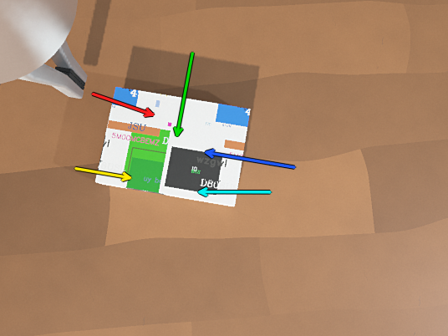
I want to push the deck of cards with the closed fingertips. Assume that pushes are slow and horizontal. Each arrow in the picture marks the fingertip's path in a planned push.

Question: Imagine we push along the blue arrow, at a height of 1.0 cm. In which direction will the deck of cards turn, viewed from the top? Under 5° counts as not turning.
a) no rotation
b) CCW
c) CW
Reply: a

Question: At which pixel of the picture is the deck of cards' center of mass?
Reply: (175, 147)

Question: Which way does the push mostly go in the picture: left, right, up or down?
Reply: left

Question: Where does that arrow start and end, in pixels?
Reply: From (294, 167) to (206, 152)
